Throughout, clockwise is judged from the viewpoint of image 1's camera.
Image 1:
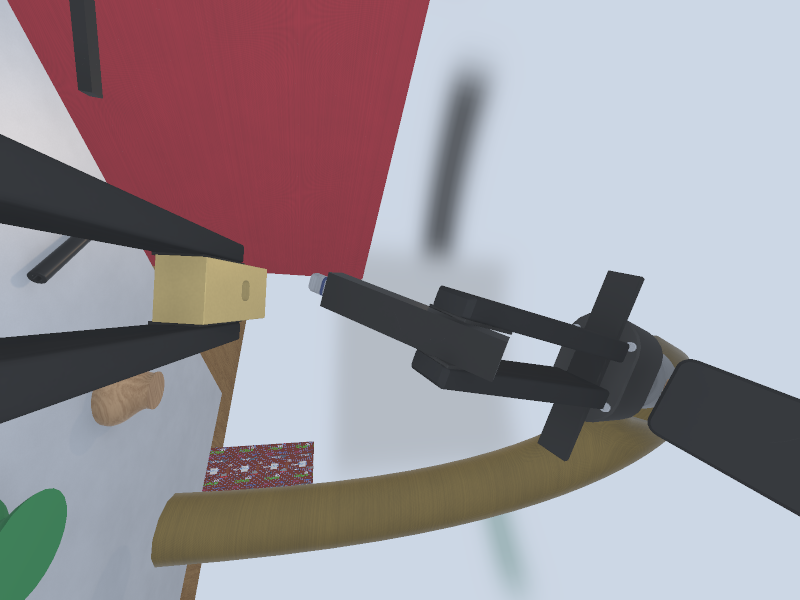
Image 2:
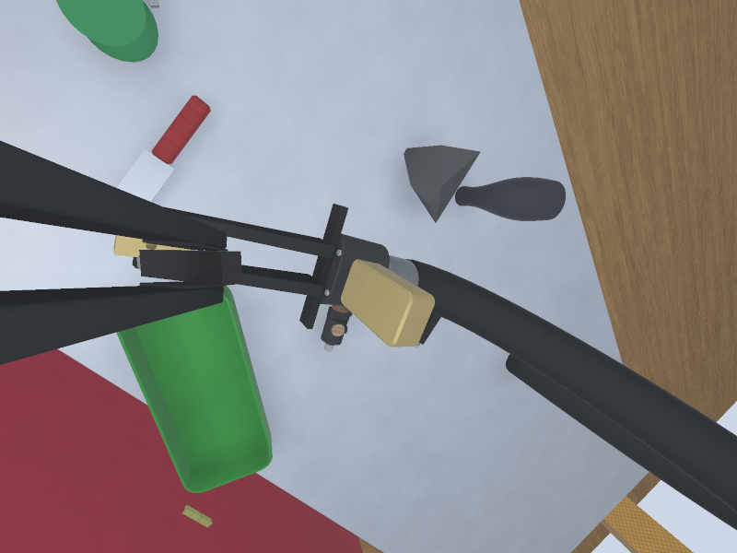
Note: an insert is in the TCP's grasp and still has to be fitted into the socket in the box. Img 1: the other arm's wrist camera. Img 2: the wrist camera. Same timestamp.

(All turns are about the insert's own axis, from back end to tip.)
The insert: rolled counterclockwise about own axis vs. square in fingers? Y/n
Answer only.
Yes
